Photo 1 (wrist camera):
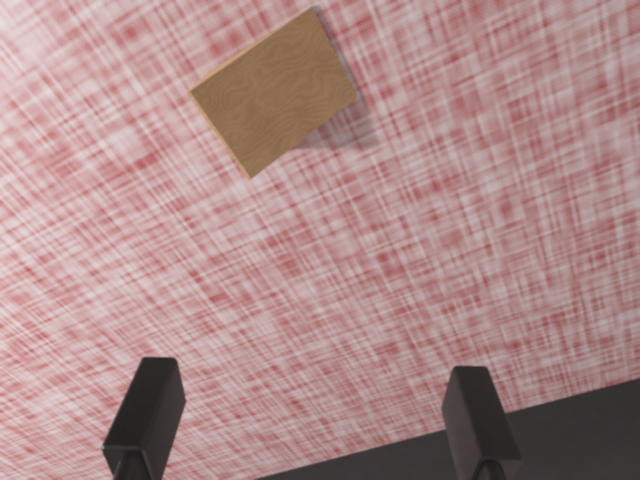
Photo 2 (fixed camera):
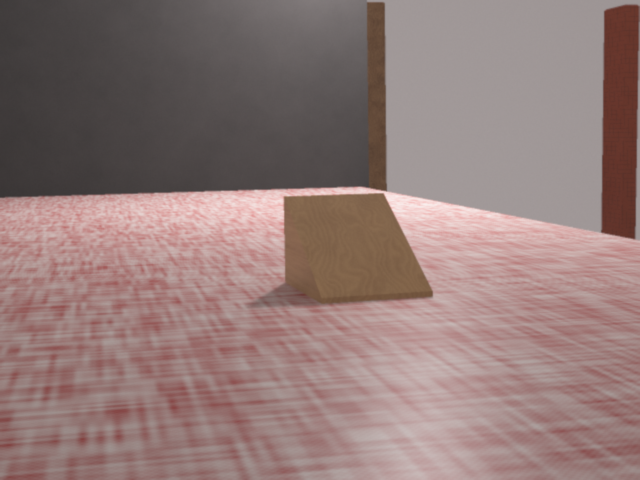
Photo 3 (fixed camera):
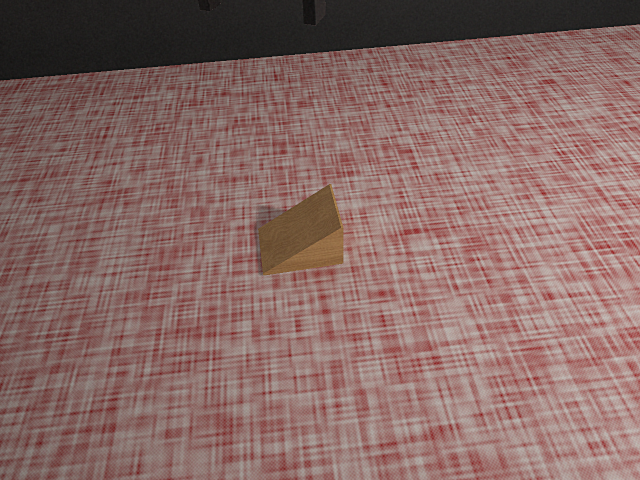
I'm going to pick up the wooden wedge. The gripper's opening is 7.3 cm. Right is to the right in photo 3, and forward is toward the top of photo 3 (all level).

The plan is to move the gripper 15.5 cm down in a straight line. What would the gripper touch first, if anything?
Nothing
